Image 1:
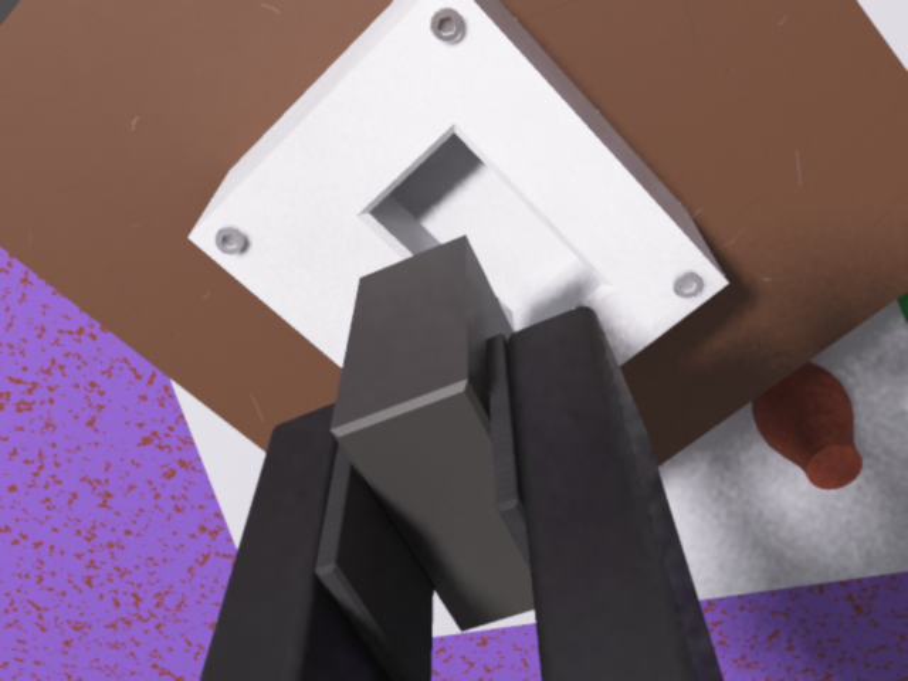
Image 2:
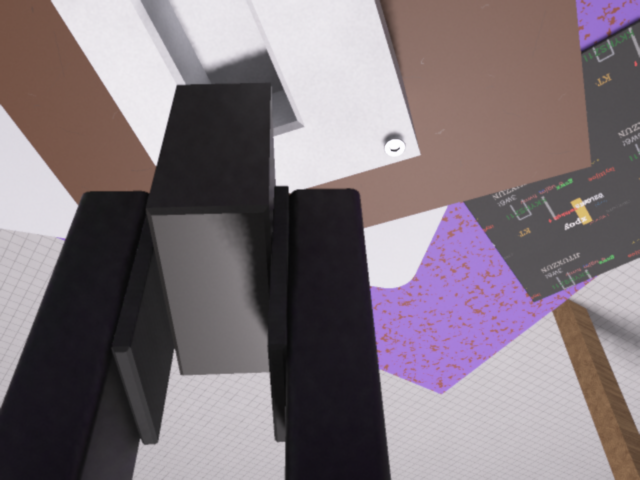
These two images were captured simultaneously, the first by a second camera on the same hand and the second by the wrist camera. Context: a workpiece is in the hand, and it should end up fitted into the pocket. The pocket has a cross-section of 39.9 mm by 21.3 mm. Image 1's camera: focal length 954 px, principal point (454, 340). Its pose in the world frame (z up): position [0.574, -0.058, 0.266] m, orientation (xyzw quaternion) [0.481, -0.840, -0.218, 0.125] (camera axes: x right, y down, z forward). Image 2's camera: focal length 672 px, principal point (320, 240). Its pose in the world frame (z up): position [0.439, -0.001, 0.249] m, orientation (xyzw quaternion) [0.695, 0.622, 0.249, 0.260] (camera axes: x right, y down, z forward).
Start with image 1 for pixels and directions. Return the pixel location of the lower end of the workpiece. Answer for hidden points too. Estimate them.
(463, 350)

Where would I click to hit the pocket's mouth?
(488, 252)

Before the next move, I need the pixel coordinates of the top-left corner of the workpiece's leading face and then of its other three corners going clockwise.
(367, 277), (463, 238), (551, 417), (463, 448)

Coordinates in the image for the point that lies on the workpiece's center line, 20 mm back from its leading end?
(463, 432)

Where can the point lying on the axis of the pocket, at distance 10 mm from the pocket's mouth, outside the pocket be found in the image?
(489, 276)

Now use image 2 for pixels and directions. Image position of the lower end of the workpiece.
(232, 165)

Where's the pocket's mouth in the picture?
(223, 67)

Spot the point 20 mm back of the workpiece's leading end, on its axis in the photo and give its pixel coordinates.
(226, 230)

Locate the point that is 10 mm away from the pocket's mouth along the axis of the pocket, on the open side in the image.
(219, 89)

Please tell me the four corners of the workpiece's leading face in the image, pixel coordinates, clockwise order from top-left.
(181, 86), (266, 84), (274, 231), (202, 233)

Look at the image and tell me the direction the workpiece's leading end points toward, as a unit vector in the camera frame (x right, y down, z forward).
[-0.05, -0.64, 0.77]

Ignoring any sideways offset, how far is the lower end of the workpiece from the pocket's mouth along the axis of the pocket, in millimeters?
35.6 mm

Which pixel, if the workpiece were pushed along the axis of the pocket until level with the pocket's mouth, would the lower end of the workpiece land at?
(243, 74)

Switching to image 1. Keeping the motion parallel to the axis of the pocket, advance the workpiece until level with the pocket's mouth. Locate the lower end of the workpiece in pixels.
(461, 253)

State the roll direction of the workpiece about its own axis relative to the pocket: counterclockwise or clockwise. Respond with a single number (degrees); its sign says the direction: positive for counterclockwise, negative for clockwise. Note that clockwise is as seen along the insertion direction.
-19

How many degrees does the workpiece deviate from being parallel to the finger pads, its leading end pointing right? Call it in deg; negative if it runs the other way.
1

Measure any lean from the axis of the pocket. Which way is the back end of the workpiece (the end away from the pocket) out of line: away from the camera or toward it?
Away from the camera

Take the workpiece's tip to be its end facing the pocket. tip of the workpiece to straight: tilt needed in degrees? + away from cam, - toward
+3°

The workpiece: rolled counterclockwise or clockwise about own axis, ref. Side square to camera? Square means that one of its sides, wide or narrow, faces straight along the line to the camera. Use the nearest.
Counterclockwise

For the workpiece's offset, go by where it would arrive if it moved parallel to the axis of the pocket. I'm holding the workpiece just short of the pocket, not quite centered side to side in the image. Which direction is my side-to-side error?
Leftward.

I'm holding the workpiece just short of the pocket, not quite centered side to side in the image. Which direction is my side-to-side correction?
Rightward.

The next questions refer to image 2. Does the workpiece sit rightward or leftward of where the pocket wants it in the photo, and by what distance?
Rightward, 4.7 mm

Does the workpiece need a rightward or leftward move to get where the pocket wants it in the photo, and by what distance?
Leftward, 4.7 mm
